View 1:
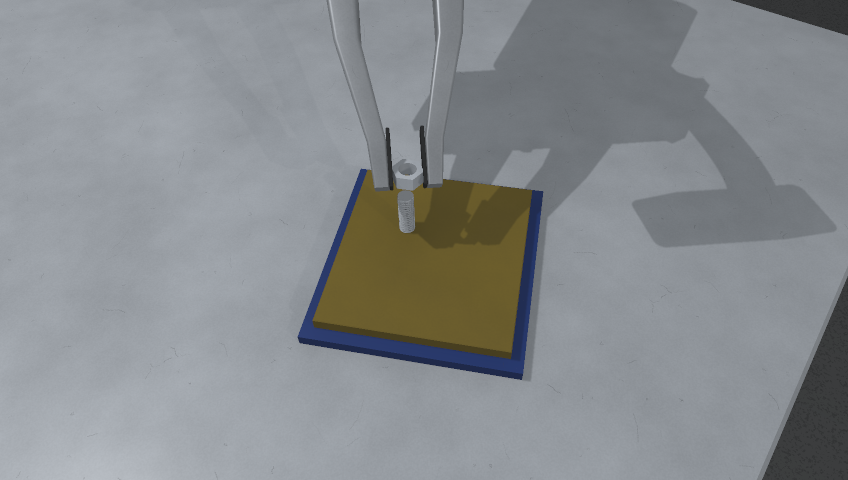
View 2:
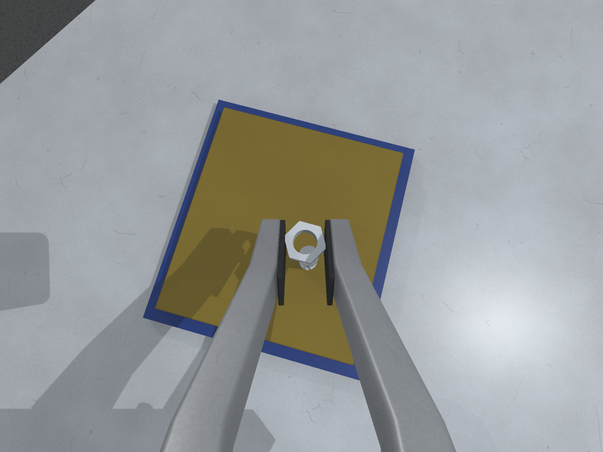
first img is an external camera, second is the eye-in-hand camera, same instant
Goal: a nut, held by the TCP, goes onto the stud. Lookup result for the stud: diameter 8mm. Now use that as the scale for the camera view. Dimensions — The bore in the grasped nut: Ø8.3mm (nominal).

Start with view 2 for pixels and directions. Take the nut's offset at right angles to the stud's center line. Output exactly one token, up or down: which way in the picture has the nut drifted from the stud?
up
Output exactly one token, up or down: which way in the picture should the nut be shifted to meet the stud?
down
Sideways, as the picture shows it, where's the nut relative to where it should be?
Too far left
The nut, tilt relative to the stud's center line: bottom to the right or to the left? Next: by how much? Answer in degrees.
right, 1°
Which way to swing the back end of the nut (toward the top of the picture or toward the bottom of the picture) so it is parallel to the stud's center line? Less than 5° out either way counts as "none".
none
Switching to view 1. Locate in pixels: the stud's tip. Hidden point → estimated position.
[405, 195]
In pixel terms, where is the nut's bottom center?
[407, 180]
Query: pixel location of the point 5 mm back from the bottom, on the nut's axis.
[407, 172]
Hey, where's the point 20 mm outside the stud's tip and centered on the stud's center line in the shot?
[403, 164]
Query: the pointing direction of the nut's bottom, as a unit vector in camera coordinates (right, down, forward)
[0.00, 0.67, 0.74]
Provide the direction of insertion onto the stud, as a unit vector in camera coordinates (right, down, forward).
[0.02, 0.65, 0.76]
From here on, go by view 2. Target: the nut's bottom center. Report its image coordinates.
[305, 244]
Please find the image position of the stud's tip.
[308, 255]
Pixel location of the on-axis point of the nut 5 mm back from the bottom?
[305, 242]
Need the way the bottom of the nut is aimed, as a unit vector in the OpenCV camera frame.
[0.02, 0.17, 0.99]
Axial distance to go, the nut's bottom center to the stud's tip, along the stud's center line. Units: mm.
12.3 mm
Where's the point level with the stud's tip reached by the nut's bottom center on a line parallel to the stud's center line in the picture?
[304, 249]
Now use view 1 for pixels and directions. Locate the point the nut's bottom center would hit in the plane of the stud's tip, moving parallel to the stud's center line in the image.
[408, 199]
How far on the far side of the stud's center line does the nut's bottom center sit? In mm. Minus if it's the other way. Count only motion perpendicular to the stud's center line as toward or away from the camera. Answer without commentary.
-2.5
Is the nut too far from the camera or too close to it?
Too close to the camera, by 2.5 mm.
